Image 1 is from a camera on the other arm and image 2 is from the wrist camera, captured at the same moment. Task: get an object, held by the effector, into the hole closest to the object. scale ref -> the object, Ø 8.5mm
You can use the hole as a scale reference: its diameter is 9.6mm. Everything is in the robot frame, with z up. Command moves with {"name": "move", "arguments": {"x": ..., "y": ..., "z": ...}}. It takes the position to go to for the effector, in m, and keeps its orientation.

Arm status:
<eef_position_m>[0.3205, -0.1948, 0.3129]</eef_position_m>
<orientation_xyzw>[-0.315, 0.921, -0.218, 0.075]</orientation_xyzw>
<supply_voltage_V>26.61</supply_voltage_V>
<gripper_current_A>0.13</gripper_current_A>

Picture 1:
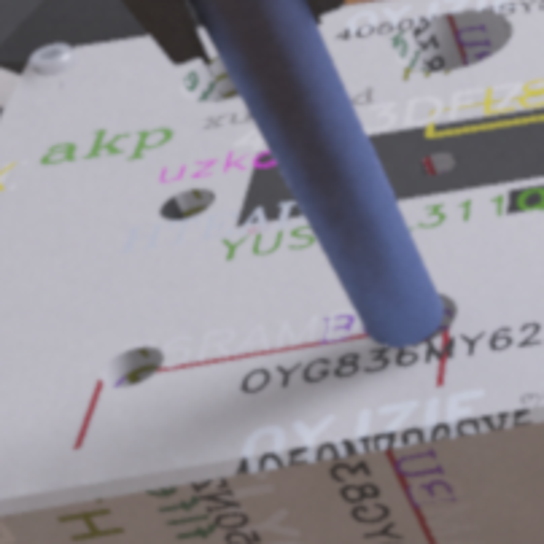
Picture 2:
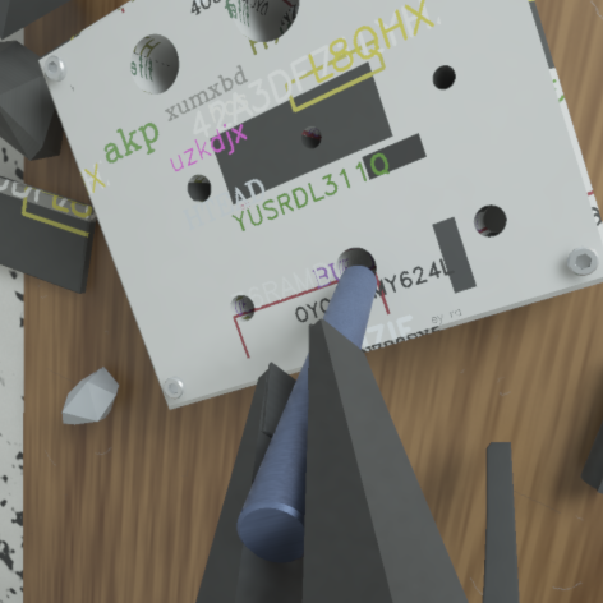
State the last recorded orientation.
[-0.315, 0.921, -0.218, 0.075]
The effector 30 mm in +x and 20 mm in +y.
{"name": "move", "arguments": {"x": 0.3505, "y": -0.1748, "z": 0.3129}}
